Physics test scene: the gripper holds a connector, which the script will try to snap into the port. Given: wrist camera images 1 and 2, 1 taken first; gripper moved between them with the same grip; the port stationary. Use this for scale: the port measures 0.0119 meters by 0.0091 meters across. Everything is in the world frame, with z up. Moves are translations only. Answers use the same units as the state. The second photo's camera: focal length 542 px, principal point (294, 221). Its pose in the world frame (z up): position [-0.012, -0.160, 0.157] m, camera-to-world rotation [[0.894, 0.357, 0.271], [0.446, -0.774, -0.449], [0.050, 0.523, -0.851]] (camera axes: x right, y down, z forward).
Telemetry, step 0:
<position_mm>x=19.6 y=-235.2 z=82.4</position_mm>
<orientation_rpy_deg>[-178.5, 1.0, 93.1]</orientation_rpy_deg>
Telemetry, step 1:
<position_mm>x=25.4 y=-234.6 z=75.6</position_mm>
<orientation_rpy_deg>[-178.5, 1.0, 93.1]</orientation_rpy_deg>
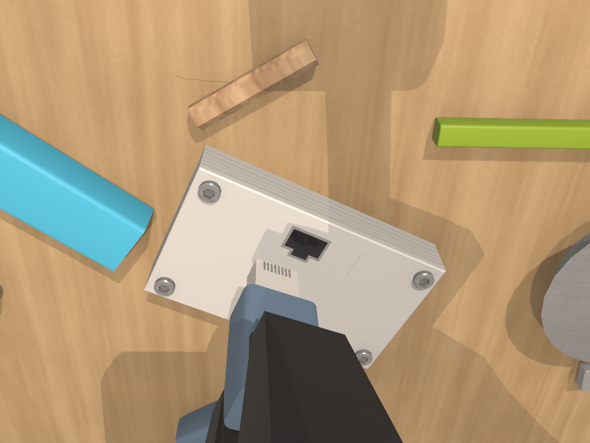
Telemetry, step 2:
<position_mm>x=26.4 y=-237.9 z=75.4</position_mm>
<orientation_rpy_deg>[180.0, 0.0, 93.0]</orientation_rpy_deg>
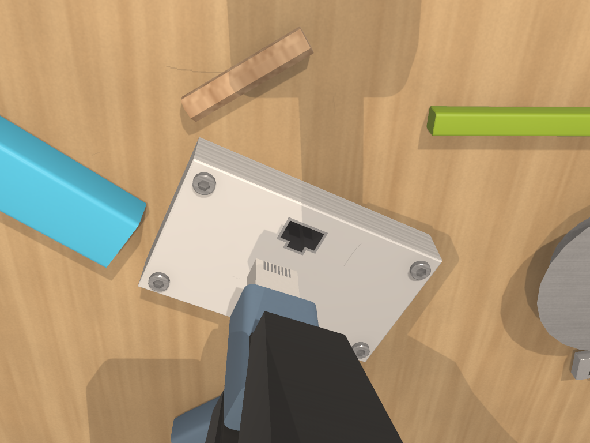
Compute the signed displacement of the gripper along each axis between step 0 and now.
x=6.8 y=-2.7 z=-7.0
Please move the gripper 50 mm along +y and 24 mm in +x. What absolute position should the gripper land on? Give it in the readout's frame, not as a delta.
x=50.4 y=-187.9 z=75.4
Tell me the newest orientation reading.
[180.0, 0.0, 93.0]
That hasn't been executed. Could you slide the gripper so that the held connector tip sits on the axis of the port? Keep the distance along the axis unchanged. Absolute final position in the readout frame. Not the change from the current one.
x=37.4 y=-238.4 z=75.4
